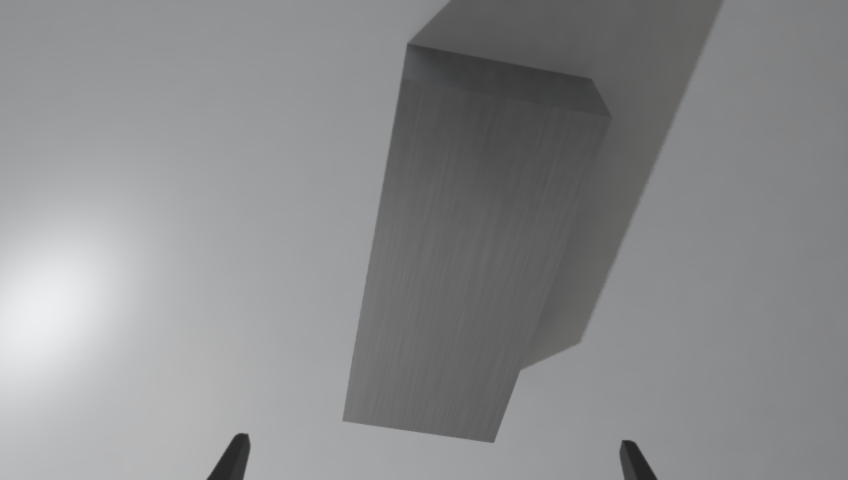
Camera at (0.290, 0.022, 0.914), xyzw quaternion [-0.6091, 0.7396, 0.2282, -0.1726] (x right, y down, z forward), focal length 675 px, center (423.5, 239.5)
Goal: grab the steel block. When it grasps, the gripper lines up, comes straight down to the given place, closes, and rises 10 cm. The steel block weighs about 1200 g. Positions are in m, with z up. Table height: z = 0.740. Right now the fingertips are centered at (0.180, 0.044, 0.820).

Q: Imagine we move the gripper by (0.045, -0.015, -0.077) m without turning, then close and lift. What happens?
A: It swings in the fingers, since they grip too far from its center of mass.

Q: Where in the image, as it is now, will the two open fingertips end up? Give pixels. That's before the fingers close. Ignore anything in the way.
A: (316, 87) and (607, 90)

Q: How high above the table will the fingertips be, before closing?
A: 0.003 m
